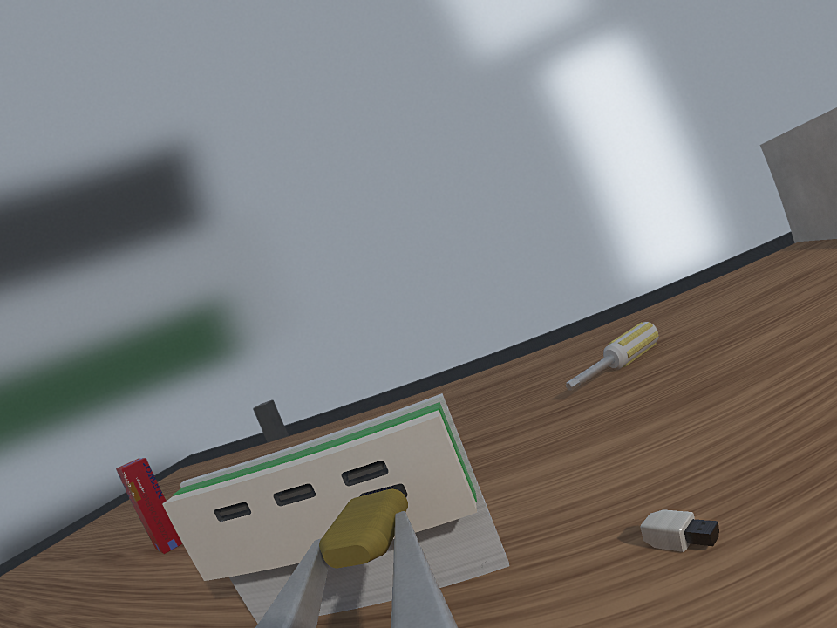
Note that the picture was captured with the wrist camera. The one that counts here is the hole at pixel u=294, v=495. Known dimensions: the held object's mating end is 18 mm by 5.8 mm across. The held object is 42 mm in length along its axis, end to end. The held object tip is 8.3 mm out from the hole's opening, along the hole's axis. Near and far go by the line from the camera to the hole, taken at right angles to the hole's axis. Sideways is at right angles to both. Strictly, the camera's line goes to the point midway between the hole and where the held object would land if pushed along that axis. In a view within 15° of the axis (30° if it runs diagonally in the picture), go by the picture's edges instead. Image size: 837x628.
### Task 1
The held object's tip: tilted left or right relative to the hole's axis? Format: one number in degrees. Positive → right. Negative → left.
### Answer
6
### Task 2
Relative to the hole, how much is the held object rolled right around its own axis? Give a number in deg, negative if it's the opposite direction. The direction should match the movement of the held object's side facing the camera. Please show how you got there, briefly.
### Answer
Across its tip, its midline runs from x=380, y=488 to x=386, y=501
Matched to the hole, that would run from x=380, y=488 to x=386, y=501
So it's rolled about 0°
Answer: 0
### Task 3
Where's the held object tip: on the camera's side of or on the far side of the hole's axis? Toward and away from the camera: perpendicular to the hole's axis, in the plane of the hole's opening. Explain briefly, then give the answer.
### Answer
Tip at x=383, y=495, hole at x=294, y=495
Gap along the axis ≈ 8.3 mm
Pushed straight in, it lands at x=386, y=486
Its miss has a component of 51.5 px towards the camera
Scale that way ≈ 2.2 px/mm
Offset = 51.5 / 2.2 = 23.4 mm
Answer: Camera's side
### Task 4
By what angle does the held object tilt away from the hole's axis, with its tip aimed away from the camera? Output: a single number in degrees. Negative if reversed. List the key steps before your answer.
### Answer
If it were straight, the held object would be seen about 26° from end-on
It's seen about 32° from end-on
Its tail end leans 32 - 26 = 6° away from the camera, so its tip points towards the camera
Answer: -6
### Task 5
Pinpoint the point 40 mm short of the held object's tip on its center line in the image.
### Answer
x=347, y=554
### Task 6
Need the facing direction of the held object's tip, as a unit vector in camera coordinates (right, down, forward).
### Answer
[0.21, -0.10, 0.97]
